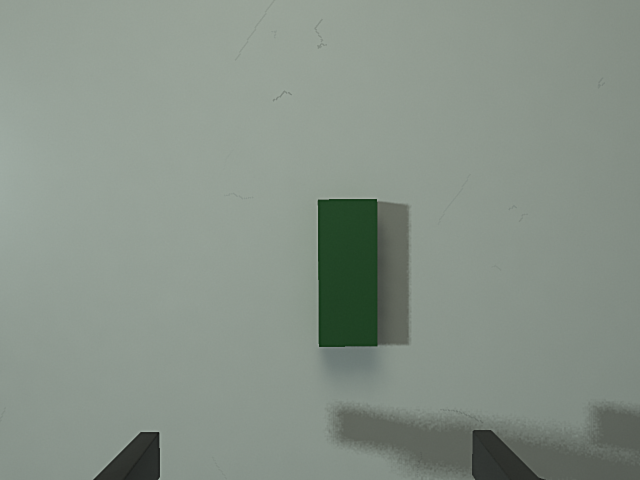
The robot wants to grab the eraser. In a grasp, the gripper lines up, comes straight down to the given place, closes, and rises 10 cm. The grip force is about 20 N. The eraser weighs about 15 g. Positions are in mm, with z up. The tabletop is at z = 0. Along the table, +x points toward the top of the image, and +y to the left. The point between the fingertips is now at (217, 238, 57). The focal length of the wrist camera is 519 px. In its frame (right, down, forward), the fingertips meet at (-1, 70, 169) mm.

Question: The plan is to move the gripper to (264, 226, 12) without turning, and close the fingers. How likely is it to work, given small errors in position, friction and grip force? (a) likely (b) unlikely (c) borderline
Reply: c

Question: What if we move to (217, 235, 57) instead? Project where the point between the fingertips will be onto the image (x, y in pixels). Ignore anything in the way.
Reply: (325, 453)

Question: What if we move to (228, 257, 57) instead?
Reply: (257, 419)

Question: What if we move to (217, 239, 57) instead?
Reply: (312, 453)

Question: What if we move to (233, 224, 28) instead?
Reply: (352, 380)
